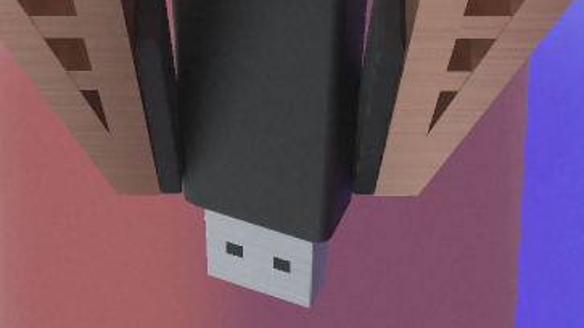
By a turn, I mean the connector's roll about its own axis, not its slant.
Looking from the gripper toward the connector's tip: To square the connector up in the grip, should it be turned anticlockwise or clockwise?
Anticlockwise

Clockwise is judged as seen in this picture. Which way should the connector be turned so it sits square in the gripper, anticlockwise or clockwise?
Anticlockwise
